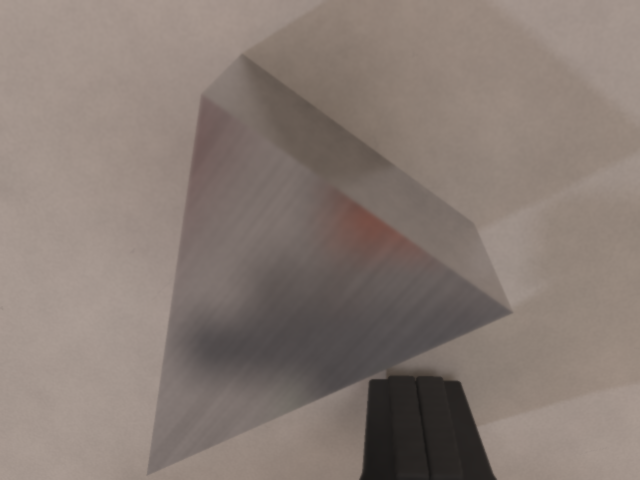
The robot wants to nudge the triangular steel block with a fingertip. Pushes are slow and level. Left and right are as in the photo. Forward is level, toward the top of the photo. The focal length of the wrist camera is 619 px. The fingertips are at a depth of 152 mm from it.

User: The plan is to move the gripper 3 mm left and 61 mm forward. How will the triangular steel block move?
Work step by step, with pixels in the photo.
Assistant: The push goes from (412, 414) to (415, 178).
In the photo, it goes mostly up.
The center of mass is at (291, 263). Projected to the push's height, it's at (296, 234).
The push's line passes right of the center of mass.
Pushing up, right of the center of mass, turns it counterclockwise.
Answer: It slides, and turns counterclockwise by about 45° (seen from above).
